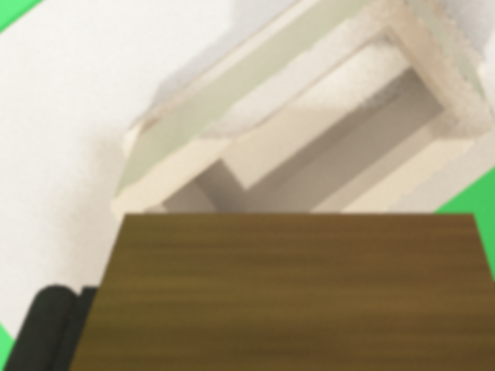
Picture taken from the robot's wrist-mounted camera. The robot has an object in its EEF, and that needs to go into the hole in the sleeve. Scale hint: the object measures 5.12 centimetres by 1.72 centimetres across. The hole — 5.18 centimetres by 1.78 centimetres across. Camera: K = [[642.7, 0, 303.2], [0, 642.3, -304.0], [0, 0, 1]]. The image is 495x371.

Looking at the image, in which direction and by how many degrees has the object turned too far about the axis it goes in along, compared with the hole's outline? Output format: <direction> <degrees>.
clockwise 37
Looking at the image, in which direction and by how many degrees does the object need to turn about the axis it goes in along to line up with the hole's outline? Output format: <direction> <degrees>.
counterclockwise 37
